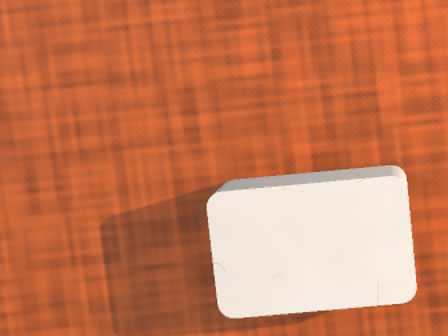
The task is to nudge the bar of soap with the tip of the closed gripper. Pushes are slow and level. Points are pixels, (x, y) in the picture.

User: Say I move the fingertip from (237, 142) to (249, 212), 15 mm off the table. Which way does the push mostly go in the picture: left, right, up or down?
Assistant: down

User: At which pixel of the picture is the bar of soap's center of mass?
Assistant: (315, 239)

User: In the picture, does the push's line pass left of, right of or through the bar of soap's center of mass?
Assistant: Left of it

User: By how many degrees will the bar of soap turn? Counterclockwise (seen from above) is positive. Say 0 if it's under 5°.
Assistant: 21
